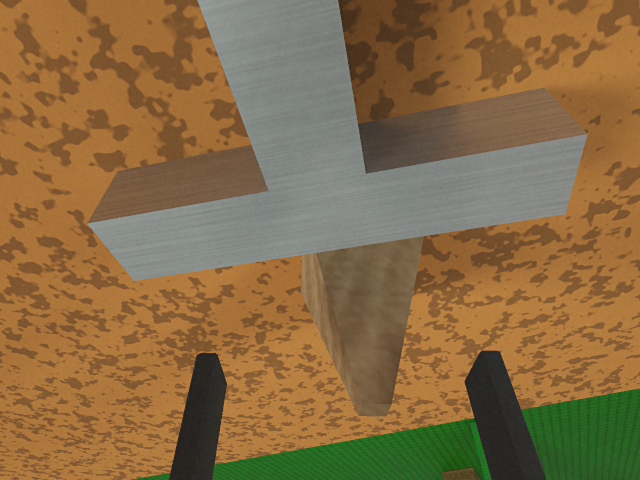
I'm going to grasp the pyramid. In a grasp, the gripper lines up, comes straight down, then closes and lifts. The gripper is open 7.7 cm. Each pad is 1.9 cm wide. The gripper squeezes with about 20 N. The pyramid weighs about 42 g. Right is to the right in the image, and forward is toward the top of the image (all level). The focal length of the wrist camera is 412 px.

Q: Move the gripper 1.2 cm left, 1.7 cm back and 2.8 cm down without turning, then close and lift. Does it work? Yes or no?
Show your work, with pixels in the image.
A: Open fingertips: [211, 323] and [409, 321]
Their height above the table: 3.3 cm
Way in: clear.
The fingers overlap it by 3.5 cm from their tips.
Width at the pads: 2.9 cm
Once gripped, the pads press on it about 15° from head-on.
Weight: about 42 g
Center of mass: [362, 295], 0.0 cm horizontally from the middle of where it's gripped
The pads can hold that.
Answer: Yes

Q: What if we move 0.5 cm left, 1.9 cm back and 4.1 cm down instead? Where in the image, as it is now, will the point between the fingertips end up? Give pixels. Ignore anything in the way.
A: [327, 298]

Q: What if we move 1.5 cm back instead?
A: [345, 389]

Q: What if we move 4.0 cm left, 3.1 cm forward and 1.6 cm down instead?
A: [210, 261]

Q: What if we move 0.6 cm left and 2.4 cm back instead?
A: [328, 400]

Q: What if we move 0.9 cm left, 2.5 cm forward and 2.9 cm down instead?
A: [318, 244]

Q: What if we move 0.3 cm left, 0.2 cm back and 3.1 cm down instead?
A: [334, 290]
